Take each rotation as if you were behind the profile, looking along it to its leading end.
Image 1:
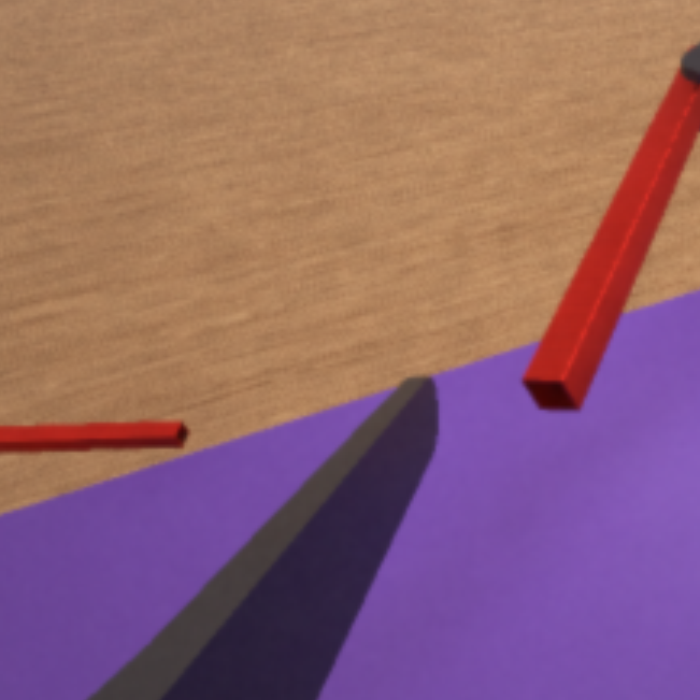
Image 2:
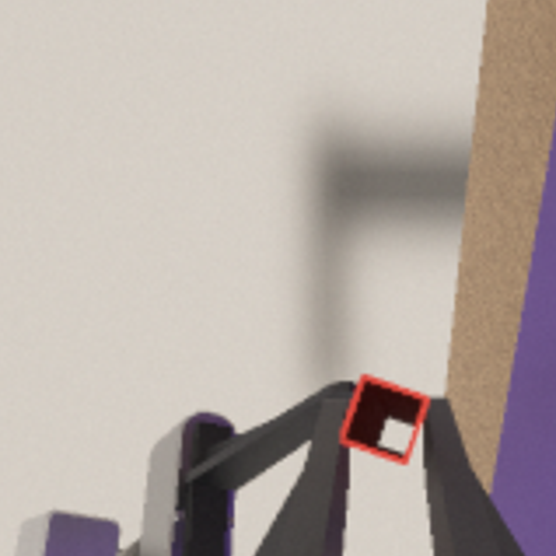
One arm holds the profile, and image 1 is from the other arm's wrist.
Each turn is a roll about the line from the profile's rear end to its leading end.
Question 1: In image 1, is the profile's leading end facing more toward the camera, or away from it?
toward
